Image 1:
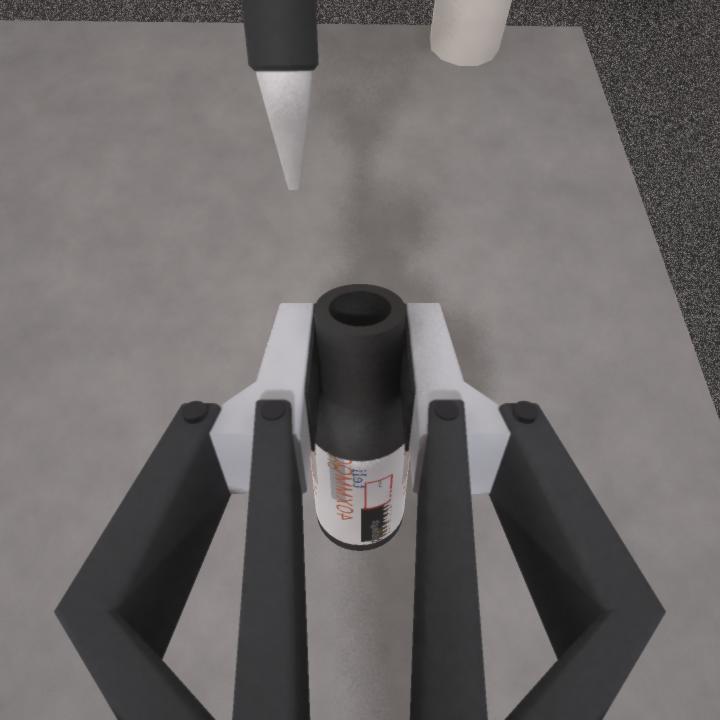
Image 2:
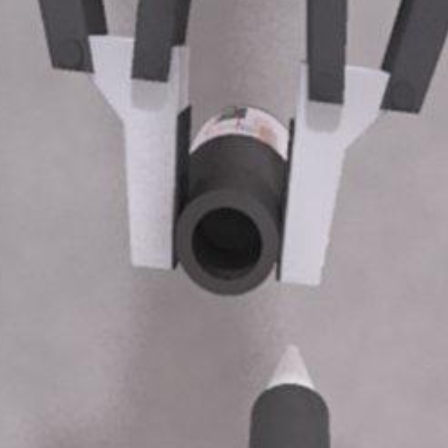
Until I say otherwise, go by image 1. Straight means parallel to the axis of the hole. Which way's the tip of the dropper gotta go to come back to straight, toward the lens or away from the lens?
Away

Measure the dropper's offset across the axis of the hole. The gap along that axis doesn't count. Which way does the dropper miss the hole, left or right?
left

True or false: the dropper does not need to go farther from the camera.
True

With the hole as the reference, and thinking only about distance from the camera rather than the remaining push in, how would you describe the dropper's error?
Further from the camera than the target

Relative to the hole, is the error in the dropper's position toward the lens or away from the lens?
Away from the lens
